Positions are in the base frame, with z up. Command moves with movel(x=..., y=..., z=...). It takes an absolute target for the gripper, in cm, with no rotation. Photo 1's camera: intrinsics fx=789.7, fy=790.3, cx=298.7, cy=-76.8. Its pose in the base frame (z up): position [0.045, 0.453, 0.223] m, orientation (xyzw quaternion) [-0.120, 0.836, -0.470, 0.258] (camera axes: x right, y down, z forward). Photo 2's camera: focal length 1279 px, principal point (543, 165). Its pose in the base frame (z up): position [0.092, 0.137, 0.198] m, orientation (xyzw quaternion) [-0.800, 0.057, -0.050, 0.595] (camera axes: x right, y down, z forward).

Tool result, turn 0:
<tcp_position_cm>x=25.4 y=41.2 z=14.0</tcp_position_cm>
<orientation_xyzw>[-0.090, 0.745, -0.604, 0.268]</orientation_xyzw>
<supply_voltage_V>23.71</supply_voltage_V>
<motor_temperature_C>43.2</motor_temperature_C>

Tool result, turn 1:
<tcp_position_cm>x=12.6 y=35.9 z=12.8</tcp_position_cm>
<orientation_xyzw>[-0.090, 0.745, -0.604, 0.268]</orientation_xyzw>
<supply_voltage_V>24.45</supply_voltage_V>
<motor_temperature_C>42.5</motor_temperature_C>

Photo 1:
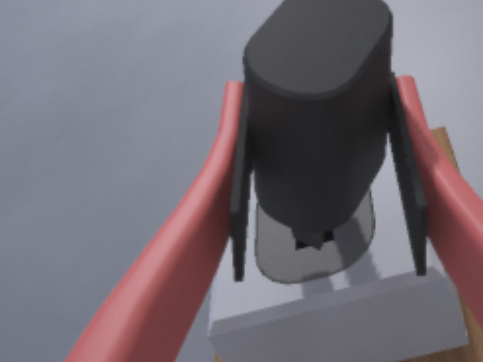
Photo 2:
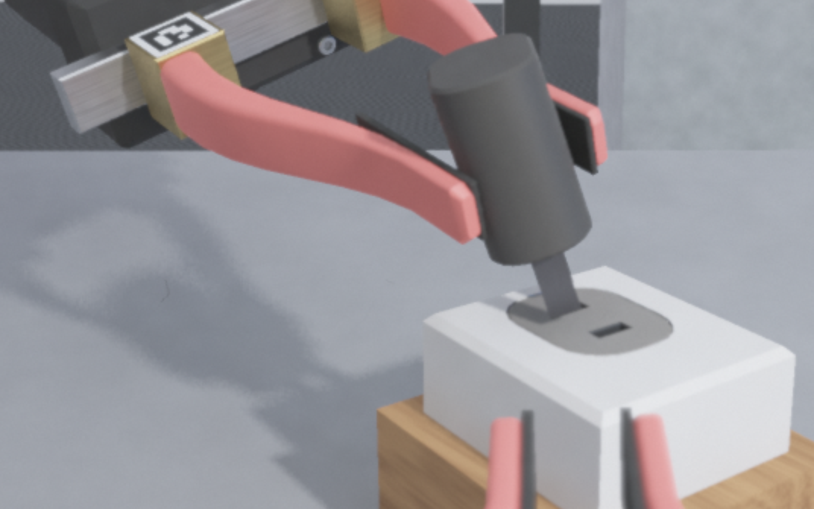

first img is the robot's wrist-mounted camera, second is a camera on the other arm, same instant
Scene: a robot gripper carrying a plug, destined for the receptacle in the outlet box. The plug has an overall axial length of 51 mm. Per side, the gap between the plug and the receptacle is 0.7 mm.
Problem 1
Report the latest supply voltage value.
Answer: 24.45 V
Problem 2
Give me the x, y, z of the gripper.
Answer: x=12.6 y=35.9 z=12.8
